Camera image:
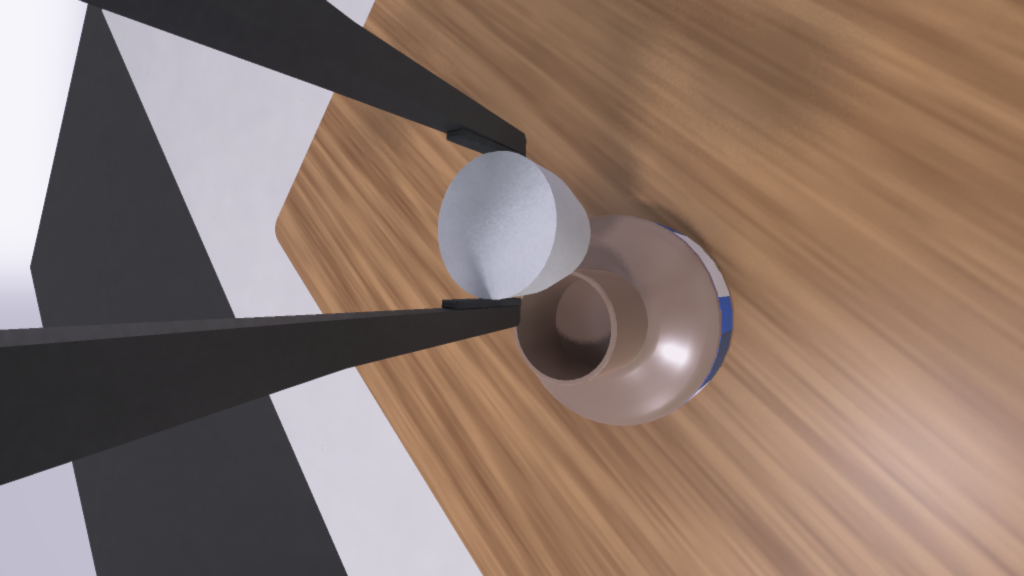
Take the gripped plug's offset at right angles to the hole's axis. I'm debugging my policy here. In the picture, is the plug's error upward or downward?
Upward
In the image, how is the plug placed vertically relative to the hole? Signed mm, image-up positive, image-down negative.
+23 mm
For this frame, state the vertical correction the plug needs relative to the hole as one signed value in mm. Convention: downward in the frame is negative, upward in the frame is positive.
-23 mm
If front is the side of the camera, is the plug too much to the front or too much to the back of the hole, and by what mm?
Too much to the front, 3 mm.
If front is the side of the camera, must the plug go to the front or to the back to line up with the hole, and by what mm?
To the back, 3 mm.
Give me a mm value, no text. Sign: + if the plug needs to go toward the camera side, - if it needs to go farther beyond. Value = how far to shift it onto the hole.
-3
